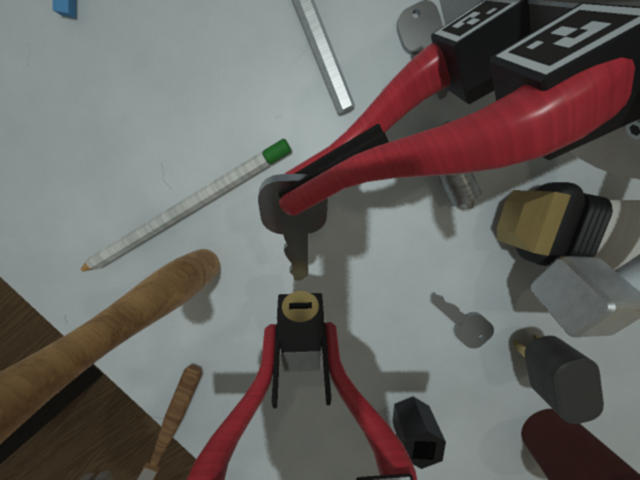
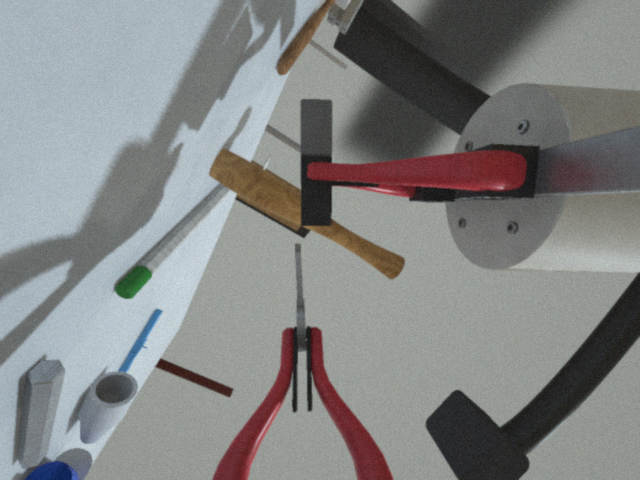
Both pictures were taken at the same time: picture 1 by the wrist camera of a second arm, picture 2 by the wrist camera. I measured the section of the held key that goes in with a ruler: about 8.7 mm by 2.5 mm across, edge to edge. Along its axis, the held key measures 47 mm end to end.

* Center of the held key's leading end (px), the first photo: (297, 278)
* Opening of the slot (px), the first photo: (300, 305)
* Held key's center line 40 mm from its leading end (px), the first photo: (293, 196)
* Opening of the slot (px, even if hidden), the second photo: (315, 224)
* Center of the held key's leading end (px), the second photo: (297, 243)
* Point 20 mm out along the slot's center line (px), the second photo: (315, 270)
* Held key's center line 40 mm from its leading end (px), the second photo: (301, 331)
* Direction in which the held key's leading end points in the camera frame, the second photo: [-0.04, -0.99, -0.13]
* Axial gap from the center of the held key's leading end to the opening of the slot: 8.3 mm
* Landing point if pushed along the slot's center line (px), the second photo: (297, 224)
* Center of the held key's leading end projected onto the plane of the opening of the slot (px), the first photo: (297, 290)
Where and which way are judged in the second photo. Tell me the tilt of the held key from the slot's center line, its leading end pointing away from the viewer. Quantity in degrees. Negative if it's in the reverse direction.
-1
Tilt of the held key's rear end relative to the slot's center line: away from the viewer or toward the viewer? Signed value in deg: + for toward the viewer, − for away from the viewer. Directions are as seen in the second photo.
-1
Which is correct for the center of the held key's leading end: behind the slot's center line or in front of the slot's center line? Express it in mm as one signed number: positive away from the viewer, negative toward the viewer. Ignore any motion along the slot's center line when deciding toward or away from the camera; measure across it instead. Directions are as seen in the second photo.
0.9
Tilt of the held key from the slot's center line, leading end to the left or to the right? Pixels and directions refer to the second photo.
Left
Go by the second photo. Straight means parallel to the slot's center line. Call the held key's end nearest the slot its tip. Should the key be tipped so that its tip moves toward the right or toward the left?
Its tip should move toward the right.
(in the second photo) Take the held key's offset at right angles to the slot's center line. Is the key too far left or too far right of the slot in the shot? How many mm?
Left, 7.5 mm
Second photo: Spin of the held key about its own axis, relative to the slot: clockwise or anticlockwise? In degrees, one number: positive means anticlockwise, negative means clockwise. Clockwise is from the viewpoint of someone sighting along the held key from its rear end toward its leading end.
0
